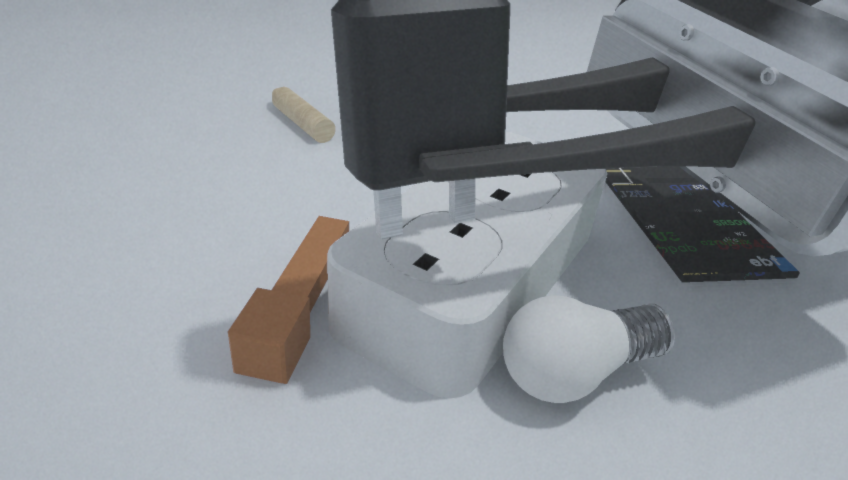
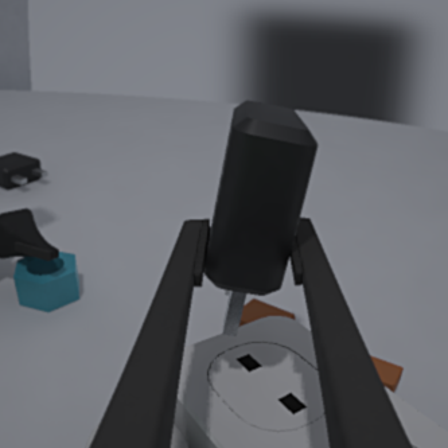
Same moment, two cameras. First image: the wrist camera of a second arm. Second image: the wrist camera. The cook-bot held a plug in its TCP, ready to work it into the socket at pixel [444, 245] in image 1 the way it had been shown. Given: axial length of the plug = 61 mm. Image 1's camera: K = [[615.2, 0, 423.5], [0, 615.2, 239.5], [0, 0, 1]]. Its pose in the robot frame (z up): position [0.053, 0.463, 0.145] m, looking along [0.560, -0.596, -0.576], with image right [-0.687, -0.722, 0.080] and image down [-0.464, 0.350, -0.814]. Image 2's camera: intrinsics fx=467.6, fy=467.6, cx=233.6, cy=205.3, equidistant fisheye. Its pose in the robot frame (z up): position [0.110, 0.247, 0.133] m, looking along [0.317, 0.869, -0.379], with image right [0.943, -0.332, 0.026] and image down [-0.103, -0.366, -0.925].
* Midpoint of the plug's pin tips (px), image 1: (426, 227)
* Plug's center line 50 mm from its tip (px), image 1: (422, 41)
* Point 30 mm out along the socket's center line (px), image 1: (454, 161)
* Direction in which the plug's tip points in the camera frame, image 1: [0.02, 0.89, 0.46]
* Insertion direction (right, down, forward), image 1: [-0.08, 0.81, 0.58]
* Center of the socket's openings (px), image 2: (269, 382)
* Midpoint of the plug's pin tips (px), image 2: (230, 309)
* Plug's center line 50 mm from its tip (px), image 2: (265, 153)
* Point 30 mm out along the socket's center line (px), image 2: (277, 302)
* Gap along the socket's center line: 17.8 mm
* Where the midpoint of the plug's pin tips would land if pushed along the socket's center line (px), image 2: (229, 353)
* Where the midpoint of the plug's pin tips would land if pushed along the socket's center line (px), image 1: (421, 277)

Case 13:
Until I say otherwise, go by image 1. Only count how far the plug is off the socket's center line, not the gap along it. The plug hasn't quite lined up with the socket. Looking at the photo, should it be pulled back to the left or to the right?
It should be pulled back to the right.

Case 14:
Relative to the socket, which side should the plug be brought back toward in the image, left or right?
Right

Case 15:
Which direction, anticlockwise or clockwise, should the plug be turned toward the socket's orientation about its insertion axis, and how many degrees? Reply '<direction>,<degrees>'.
anticlockwise,35

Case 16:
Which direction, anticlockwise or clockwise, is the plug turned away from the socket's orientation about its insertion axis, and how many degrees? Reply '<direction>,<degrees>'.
clockwise,35

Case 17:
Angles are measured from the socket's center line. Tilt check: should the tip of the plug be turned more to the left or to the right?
left

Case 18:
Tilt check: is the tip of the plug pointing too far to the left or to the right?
right

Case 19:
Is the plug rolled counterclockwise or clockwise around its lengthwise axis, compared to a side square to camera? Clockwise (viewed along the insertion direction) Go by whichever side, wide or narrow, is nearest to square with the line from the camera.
Counterclockwise

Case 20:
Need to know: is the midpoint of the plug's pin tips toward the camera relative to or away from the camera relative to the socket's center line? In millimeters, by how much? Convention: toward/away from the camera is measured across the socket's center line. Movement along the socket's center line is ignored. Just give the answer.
Toward, 17.5 mm

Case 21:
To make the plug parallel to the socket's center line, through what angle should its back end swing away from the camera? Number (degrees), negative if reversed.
-7

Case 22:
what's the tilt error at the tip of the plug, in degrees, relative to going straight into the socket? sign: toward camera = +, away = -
+7°

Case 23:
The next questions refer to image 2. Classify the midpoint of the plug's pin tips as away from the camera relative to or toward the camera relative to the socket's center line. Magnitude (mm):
Away, 12.7 mm
